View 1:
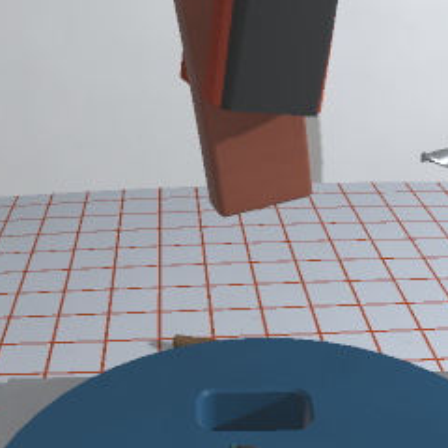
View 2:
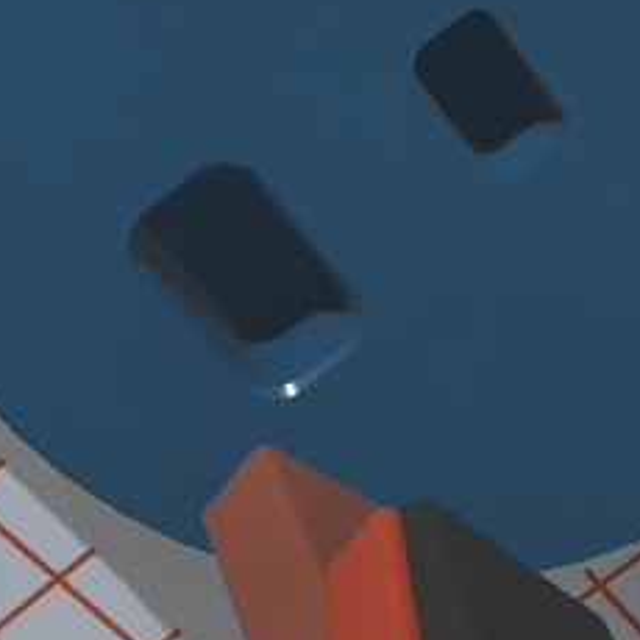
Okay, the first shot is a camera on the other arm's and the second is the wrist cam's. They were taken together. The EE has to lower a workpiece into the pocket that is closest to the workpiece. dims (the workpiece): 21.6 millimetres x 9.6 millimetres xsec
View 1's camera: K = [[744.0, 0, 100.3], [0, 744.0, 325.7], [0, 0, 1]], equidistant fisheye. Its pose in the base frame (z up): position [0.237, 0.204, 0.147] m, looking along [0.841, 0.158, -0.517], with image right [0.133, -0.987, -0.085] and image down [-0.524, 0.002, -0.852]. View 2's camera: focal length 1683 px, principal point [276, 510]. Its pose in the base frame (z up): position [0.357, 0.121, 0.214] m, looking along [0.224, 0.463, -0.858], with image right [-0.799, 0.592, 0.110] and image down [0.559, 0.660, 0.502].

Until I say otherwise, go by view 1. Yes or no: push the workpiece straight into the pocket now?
No. Tilt the workpiece's tail end 7° right and 4° away from the camera, pivoting on its tip. Turn it 15° clockwise, as seen from its tail end. Then push it straight in.

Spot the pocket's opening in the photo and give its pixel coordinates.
[254, 408]

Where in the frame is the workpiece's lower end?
[261, 199]

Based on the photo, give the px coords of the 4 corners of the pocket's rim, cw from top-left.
[200, 390], [305, 388], [312, 427], [200, 428]

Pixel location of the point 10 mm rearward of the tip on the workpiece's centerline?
[255, 157]

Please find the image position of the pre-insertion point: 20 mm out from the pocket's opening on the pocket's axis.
[257, 343]

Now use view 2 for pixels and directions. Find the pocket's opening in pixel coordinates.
[250, 285]

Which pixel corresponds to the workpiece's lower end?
[320, 526]

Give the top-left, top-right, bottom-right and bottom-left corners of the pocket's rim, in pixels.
[120, 242], [229, 154], [373, 326], [269, 405]

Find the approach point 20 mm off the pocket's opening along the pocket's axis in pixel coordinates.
[267, 355]

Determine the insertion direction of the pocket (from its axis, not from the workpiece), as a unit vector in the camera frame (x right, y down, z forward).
[-0.11, -0.50, 0.86]

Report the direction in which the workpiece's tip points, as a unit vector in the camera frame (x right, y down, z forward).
[-0.23, -0.55, 0.80]

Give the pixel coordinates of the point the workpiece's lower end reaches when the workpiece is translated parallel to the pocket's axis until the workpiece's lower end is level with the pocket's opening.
[256, 279]

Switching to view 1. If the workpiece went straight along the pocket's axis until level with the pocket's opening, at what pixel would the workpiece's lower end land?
[255, 410]
